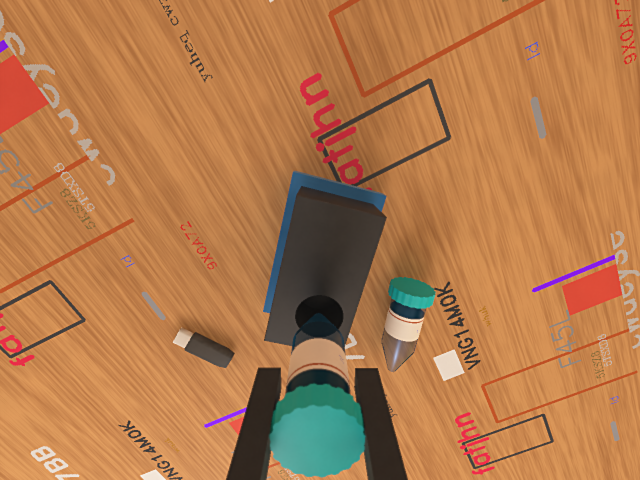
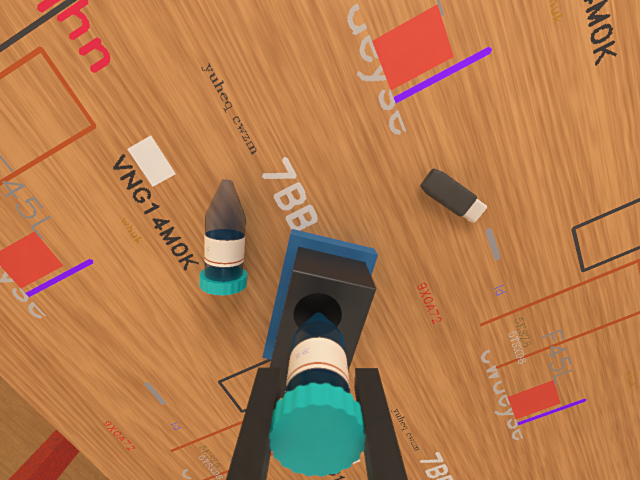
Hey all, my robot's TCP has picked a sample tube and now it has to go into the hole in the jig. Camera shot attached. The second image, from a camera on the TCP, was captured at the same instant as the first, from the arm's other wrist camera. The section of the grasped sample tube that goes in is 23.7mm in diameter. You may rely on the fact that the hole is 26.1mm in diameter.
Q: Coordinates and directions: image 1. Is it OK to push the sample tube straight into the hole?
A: Yes. It's lined up and straight, so slide it straight in.
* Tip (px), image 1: x=318, y=318
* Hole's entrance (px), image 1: x=319, y=316
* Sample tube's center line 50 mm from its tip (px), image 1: x=317, y=394
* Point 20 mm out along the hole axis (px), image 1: x=319, y=340
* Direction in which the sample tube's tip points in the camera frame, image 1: [-0.01, -0.30, 0.95]
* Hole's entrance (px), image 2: x=317, y=314
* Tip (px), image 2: x=318, y=317
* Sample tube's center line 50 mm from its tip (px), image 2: x=317, y=394
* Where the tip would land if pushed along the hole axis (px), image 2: x=318, y=315
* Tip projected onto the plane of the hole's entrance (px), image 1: x=318, y=316

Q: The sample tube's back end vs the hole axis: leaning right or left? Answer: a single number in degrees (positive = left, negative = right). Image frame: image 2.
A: 0.0

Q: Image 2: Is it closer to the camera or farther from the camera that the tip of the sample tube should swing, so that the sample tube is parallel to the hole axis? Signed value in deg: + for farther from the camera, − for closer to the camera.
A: -0.1
